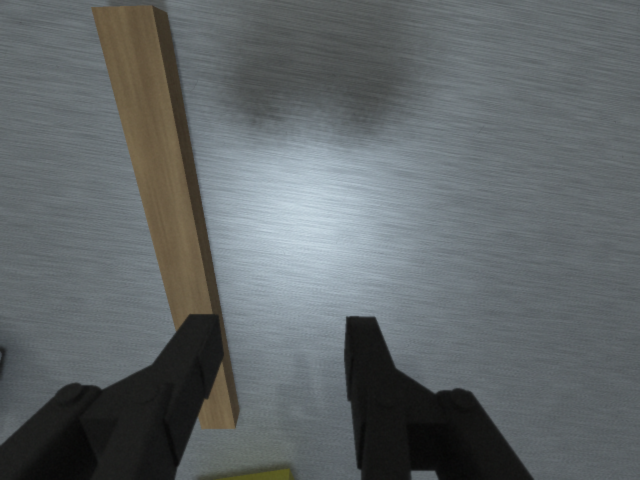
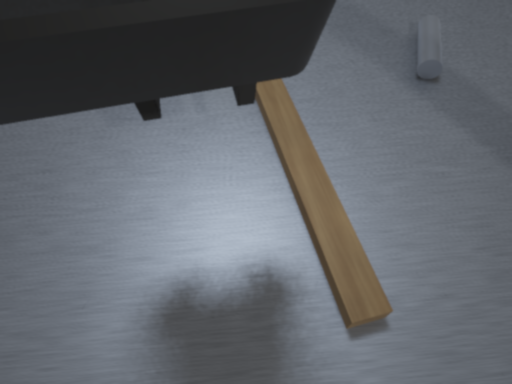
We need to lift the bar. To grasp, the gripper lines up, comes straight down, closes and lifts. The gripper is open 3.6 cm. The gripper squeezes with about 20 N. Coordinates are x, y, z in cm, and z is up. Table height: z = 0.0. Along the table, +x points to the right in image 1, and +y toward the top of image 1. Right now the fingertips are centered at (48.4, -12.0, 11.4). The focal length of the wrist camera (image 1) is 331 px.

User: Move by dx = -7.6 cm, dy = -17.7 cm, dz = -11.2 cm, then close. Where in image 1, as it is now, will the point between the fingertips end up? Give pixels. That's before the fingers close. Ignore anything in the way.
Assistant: (215, 411)

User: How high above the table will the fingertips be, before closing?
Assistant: 0.2 cm

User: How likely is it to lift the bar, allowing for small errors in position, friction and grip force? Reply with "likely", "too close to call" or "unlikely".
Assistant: too close to call

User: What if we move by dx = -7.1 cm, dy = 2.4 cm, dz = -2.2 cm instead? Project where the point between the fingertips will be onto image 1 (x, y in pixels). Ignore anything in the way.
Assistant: (67, 231)

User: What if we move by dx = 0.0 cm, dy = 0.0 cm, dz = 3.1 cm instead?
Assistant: (267, 438)
